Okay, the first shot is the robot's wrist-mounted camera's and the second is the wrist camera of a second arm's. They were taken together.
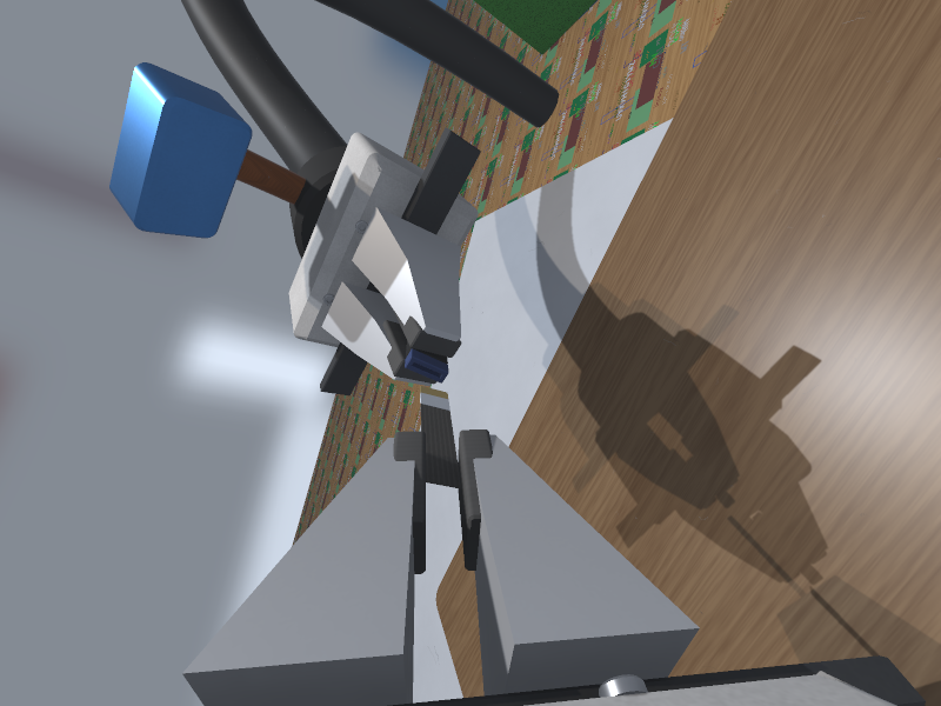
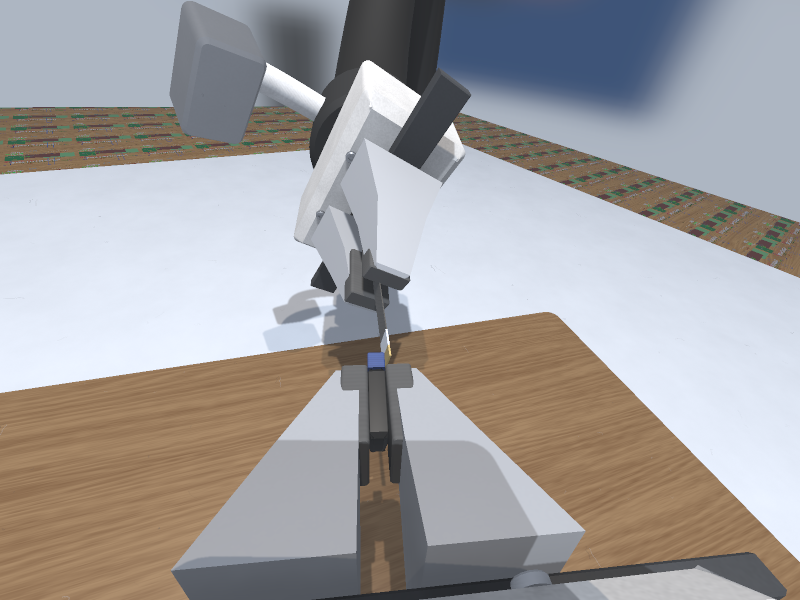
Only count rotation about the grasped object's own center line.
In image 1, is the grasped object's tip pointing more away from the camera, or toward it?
away
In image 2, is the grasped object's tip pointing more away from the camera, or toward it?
toward
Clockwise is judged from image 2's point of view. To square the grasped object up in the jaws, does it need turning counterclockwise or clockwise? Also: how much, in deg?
clockwise, 19°
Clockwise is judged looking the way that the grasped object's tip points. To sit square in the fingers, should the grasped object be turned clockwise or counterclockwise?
counterclockwise
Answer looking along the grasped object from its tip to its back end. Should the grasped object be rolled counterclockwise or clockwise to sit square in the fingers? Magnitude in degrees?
clockwise, 19°
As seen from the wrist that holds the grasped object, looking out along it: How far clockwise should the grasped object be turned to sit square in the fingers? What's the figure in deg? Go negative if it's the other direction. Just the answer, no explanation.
-19
